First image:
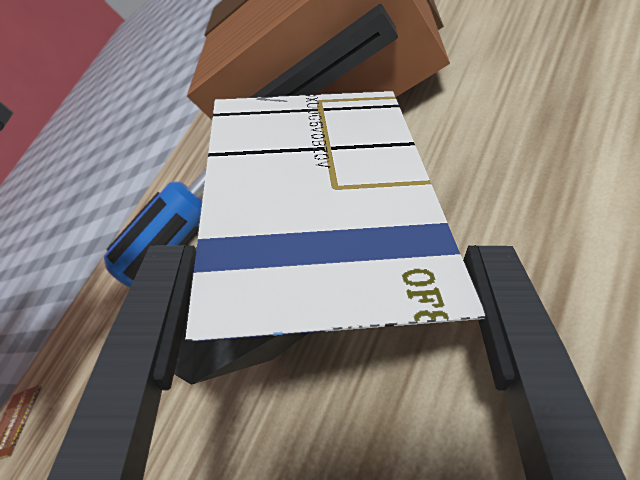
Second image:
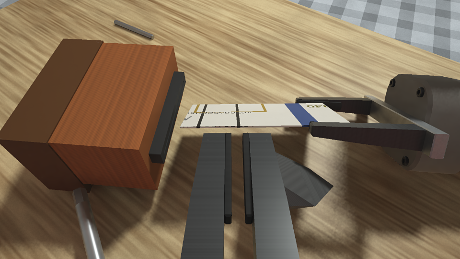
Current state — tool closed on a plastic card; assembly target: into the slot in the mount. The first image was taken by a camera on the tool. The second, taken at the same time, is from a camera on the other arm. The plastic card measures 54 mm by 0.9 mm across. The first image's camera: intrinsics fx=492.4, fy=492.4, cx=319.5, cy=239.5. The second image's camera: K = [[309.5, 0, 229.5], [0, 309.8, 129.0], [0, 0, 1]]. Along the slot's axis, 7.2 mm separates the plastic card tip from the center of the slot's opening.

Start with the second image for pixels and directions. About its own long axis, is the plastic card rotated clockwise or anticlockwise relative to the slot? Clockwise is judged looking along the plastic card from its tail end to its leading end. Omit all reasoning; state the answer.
Clockwise
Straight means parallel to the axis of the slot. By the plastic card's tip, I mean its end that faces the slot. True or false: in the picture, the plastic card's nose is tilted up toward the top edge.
False
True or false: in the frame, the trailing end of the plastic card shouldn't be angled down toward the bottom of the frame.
False
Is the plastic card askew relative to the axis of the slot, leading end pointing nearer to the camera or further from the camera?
Nearer
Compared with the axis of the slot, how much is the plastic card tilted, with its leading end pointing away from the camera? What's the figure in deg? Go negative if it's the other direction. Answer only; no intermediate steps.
-4
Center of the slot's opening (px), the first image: (305, 84)
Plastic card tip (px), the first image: (304, 96)
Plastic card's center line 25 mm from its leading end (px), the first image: (311, 141)
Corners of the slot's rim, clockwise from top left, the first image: (242, 125), (375, 33), (377, 37), (245, 127)
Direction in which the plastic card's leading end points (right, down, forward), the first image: [-0.09, -0.69, 0.71]
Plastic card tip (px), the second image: (187, 114)
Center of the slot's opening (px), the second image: (174, 114)
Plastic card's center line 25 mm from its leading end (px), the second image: (230, 114)
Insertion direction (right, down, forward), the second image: [-0.99, -0.07, 0.08]
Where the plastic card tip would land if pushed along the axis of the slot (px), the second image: (174, 113)
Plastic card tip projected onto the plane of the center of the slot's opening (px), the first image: (305, 84)
